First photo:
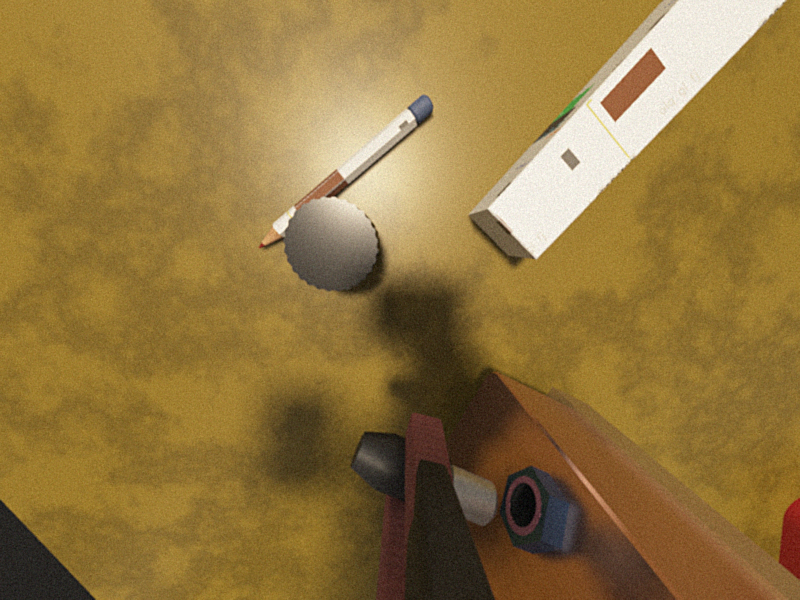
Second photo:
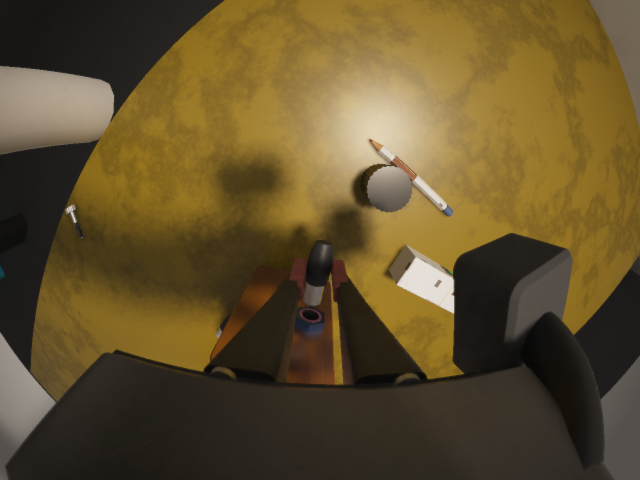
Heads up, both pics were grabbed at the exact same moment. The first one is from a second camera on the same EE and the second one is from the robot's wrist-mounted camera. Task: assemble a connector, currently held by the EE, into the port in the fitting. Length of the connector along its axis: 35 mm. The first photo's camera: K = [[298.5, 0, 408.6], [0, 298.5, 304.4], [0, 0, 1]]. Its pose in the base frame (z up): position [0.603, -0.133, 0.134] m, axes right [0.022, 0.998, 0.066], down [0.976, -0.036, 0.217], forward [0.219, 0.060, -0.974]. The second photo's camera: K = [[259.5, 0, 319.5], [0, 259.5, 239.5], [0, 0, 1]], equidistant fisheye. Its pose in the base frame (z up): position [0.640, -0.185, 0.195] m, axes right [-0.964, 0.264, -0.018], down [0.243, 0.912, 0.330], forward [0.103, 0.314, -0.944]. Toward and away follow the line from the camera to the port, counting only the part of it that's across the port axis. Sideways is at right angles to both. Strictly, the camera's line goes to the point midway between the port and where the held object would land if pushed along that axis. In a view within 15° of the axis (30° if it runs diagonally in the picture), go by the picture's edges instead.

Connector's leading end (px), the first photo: [490, 504]
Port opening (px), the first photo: [522, 504]
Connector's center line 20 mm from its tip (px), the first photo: [416, 473]
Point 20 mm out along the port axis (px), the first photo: [455, 476]
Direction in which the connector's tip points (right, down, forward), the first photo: [0.90, 0.42, 0.08]
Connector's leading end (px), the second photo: [311, 303]
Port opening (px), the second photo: [310, 315]
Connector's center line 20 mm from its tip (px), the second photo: [318, 270]
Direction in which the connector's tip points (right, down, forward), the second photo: [-0.20, 0.95, 0.25]
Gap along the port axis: 9.7 mm
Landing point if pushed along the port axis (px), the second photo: [307, 316]
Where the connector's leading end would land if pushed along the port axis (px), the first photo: [522, 517]

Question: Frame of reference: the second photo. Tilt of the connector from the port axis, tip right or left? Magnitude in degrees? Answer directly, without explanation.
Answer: 3° right

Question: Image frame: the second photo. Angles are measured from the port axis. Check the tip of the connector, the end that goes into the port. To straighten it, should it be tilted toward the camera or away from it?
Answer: Away from it

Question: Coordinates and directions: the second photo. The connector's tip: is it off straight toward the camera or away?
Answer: Toward, by 4°.

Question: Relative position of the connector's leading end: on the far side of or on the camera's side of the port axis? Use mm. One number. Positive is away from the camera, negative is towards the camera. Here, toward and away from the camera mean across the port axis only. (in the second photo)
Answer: -2.5

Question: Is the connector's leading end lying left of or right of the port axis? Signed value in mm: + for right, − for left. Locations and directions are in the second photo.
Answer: -1.5
